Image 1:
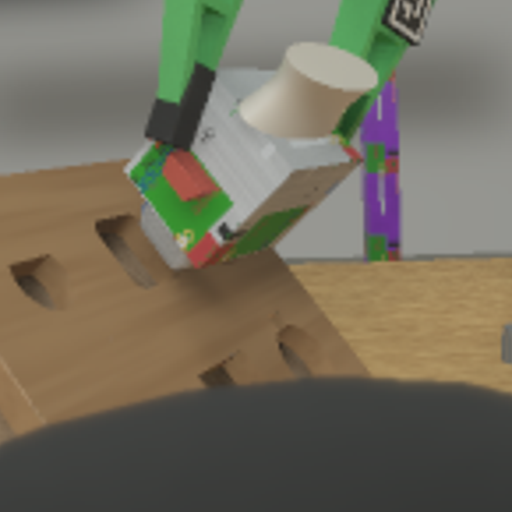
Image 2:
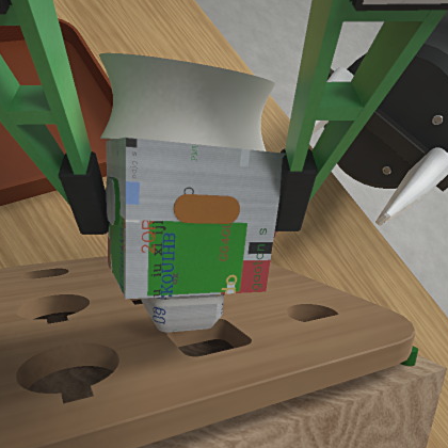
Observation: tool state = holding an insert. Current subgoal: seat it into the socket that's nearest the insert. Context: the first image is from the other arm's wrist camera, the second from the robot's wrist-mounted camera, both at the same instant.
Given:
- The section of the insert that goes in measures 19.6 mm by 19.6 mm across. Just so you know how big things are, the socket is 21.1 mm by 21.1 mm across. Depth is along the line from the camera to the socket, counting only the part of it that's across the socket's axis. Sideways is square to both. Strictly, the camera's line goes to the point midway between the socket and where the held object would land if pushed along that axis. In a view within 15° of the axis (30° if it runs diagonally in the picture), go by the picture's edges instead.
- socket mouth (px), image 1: (137, 250)
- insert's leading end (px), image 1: (173, 241)
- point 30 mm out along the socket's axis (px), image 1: (218, 171)
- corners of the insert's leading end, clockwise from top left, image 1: (136, 221), (173, 214), (208, 261), (172, 271)
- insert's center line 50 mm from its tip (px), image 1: (302, 103)
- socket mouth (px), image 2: (207, 335)
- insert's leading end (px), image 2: (179, 319)
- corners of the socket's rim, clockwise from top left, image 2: (161, 328), (222, 316), (257, 342), (188, 359)
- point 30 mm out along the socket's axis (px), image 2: (206, 233)
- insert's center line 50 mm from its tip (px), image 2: (190, 128)
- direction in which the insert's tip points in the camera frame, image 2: [-0.08, 0.93, 0.36]
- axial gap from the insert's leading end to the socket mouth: 5.5 mm
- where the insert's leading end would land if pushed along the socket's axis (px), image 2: (180, 336)
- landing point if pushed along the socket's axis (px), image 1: (159, 255)
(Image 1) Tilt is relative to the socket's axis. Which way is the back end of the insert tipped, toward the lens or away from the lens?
Toward the lens
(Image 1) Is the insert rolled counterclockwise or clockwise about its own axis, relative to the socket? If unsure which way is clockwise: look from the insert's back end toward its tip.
clockwise
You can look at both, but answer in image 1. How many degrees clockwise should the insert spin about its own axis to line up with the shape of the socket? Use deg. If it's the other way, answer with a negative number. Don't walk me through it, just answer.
-4
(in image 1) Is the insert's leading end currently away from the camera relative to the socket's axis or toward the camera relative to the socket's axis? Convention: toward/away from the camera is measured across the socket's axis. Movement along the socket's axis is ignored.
away
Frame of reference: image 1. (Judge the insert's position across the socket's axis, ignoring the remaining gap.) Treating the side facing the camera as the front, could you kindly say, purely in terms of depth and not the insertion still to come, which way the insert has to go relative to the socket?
Toward the front
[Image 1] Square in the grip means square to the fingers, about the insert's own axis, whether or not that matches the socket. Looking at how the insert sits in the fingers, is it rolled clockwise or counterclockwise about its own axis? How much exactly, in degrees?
counterclockwise, 20°
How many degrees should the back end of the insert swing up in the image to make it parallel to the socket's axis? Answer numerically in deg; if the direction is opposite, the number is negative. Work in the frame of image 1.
-3
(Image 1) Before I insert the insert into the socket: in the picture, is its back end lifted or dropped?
Lifted
